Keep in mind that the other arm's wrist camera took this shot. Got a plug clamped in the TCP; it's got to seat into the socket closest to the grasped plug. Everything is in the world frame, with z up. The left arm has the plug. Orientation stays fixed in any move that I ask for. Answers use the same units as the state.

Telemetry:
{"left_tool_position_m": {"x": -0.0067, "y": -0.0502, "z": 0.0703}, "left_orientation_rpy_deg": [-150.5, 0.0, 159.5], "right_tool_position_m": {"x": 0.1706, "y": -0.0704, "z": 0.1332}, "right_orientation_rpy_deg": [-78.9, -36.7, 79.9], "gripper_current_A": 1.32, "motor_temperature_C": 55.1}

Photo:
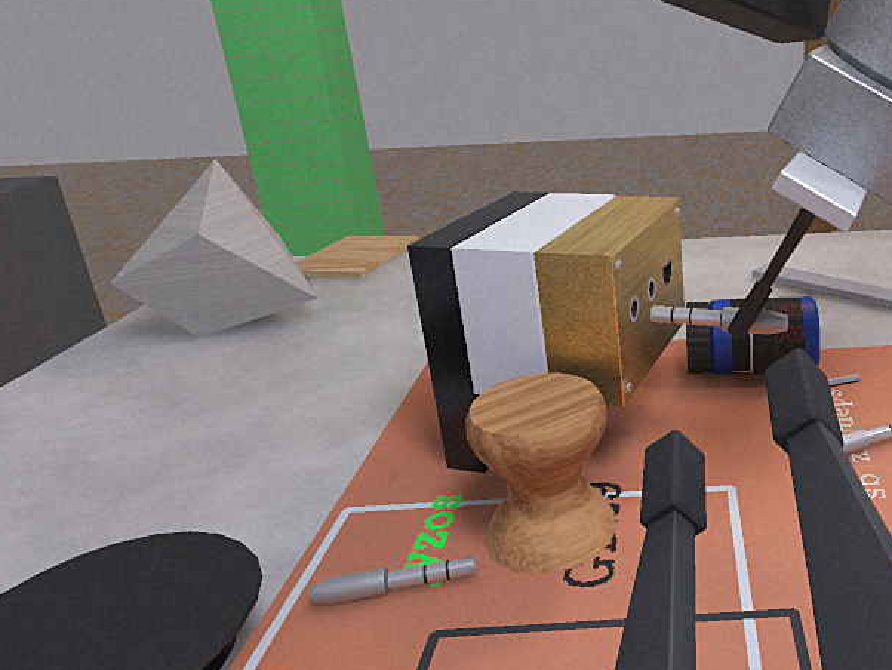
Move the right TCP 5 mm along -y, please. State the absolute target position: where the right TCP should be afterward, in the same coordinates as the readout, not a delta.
{"x": 0.1706, "y": -0.0754, "z": 0.1332}
